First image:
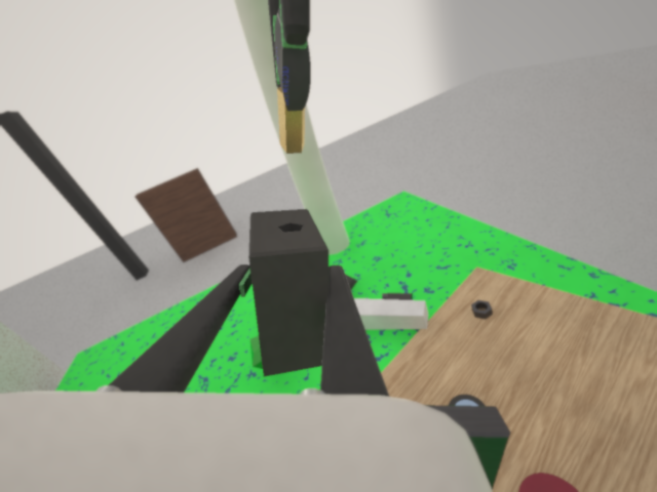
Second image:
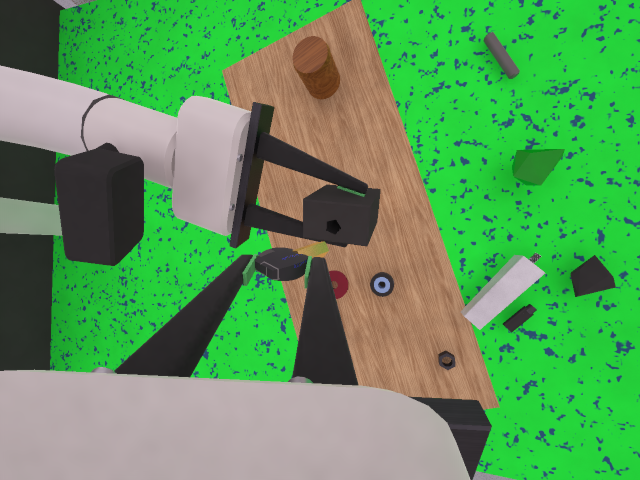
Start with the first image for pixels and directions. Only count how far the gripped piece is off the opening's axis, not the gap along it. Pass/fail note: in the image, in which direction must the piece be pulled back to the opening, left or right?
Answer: Left

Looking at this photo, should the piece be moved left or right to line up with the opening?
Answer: It should be moved left.

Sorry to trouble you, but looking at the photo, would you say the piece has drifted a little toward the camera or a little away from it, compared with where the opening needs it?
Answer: away

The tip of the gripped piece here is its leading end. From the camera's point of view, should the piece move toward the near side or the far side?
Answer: Toward the near side.

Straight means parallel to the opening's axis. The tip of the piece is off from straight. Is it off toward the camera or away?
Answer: away

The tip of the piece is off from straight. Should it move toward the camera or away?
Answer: toward

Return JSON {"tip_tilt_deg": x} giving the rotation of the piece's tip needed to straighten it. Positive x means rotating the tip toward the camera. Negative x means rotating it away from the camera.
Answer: {"tip_tilt_deg": 26}
